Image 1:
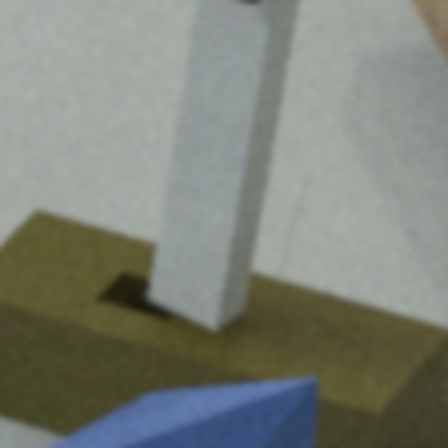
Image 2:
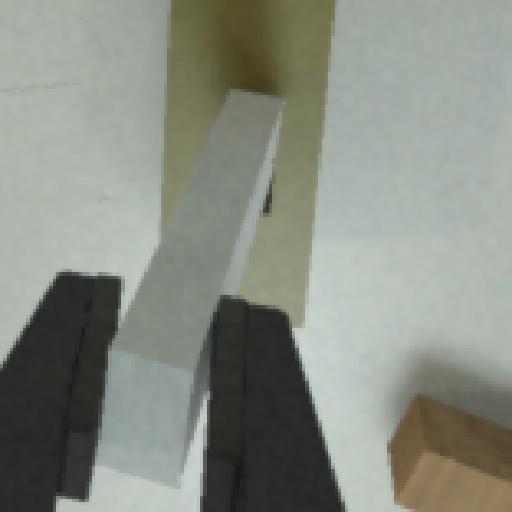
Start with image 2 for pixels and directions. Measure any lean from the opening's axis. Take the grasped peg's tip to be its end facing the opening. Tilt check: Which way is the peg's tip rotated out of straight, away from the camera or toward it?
The tip is rotated 8° away from the camera.

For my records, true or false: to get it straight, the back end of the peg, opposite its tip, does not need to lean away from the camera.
False

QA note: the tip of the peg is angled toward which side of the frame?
Right

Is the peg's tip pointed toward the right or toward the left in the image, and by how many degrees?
Toward the right, 7°

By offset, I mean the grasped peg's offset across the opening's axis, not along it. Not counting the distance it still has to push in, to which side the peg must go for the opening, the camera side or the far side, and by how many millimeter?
To the far side, 7.2 mm.
